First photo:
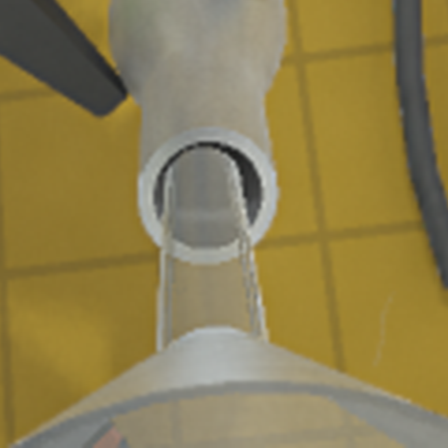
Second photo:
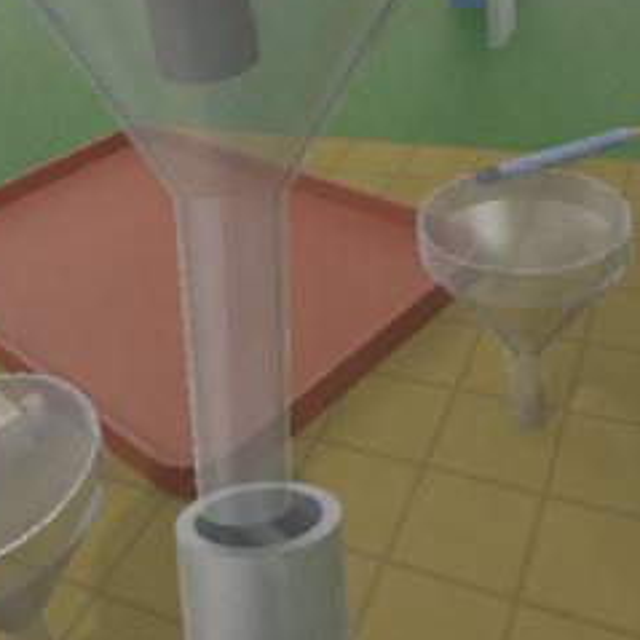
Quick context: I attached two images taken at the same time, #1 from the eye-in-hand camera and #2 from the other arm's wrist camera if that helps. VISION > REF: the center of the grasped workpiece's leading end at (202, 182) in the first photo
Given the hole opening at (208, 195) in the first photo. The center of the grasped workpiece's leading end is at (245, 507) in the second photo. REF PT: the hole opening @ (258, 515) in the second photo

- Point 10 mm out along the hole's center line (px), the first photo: (211, 249)
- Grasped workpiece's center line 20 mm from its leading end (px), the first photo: (210, 312)
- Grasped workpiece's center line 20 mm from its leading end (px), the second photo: (235, 286)
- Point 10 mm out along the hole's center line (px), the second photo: (249, 410)
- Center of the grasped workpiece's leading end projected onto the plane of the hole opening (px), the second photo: (247, 528)
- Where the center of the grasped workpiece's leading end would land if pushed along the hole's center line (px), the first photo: (202, 173)

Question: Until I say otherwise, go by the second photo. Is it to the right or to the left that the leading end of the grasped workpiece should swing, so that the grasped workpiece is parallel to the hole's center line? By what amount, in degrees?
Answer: 2° right

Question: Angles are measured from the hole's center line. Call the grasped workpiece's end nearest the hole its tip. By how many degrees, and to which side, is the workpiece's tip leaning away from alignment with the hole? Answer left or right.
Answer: 2 degrees, left

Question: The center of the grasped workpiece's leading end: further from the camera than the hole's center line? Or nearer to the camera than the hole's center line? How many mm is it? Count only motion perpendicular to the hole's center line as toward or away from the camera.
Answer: 2.4 mm nearer

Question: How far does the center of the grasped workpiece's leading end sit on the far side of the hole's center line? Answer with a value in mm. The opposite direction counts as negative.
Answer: -2.4

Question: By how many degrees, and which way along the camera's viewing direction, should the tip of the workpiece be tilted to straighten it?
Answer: 3° away from the camera

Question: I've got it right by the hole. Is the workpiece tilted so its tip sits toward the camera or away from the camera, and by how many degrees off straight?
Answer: Tip toward the camera, 3°
